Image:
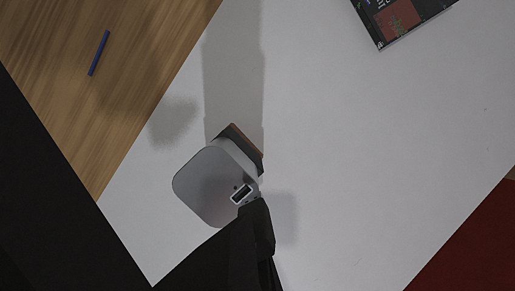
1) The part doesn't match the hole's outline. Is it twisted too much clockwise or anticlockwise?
clockwise
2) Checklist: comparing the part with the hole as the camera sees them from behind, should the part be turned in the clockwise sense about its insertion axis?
No
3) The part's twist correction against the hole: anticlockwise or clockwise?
The twist correction is anticlockwise.
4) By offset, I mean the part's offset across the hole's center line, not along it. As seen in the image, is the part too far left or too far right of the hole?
Too far right
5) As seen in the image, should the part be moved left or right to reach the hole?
Left
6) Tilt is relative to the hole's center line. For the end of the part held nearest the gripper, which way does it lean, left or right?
right
